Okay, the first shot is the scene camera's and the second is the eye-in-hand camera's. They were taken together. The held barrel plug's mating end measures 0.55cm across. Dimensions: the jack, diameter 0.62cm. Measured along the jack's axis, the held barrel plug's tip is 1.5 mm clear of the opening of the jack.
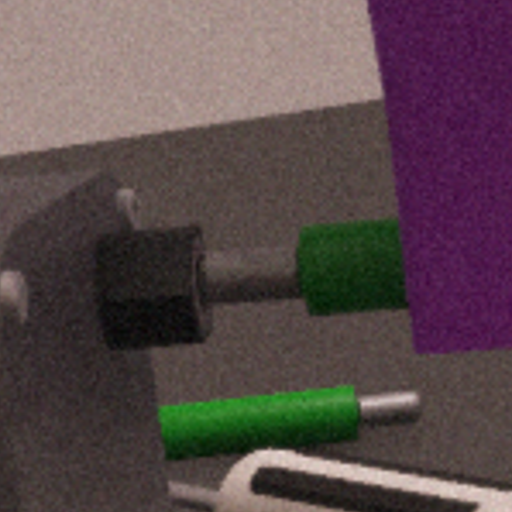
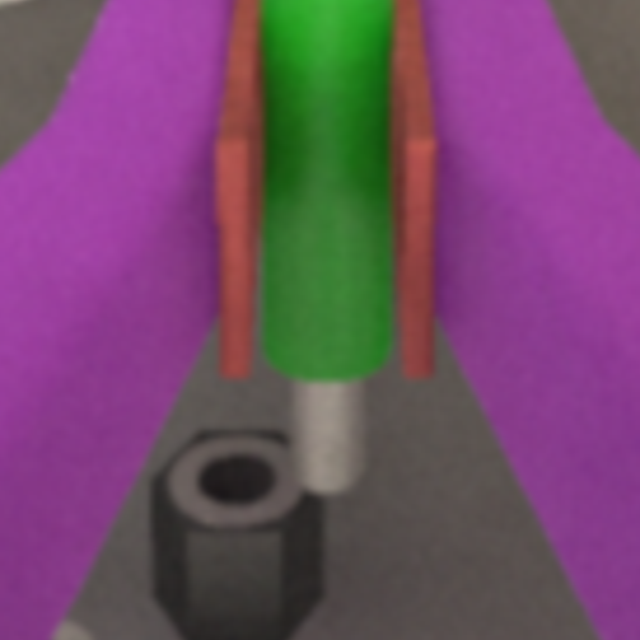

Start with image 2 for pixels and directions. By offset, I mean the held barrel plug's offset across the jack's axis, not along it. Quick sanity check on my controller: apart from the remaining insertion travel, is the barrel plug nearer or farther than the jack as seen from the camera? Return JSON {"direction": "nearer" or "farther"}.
{"direction": "nearer"}
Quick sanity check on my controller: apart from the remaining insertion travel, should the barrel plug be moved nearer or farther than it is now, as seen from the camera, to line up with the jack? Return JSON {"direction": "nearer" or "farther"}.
{"direction": "farther"}
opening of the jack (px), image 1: (201, 284)
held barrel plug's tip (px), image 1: (202, 279)
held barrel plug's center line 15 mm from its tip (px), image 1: (345, 267)
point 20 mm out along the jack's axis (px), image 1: (388, 269)
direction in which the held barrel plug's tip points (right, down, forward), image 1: [-1.00, 0.07, 0.07]
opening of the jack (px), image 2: (237, 479)
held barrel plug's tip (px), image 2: (327, 475)
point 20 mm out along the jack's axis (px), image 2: (234, 240)
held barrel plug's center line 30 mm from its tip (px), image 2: (327, 105)
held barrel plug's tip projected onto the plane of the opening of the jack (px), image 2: (327, 493)
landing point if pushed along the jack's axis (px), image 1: (188, 280)
